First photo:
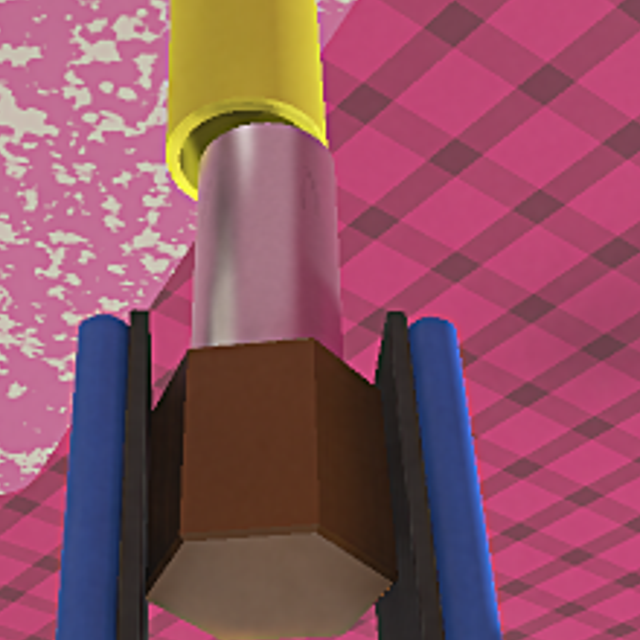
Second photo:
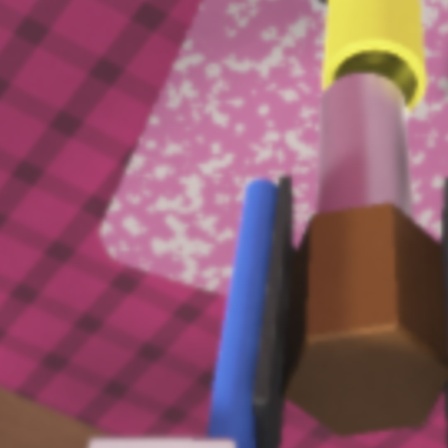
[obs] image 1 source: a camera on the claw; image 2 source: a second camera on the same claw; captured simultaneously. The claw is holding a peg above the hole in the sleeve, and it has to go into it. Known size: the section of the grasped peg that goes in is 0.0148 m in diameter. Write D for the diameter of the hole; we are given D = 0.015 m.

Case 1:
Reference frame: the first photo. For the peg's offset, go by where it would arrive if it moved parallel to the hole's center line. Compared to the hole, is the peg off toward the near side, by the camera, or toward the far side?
Toward the near side, 2 mm.
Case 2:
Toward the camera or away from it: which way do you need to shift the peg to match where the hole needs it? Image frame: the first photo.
Away
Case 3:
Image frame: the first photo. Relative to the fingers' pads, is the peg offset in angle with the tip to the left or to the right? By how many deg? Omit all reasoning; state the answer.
right, 2 degrees
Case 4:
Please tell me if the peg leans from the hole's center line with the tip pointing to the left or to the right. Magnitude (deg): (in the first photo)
right, 1 degree
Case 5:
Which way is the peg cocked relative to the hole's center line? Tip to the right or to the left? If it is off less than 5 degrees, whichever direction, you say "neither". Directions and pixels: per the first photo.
neither
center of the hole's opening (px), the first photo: x=246, y=159
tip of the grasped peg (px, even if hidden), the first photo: x=266, y=165
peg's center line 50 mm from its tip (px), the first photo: x=267, y=581
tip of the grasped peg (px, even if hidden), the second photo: x=362, y=103
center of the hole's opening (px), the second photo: x=374, y=83
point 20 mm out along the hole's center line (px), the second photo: x=374, y=170
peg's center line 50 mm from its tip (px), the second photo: x=367, y=378
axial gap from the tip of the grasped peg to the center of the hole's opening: 3 mm
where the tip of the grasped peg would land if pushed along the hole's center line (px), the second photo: x=362, y=92
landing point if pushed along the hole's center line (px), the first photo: x=266, y=147
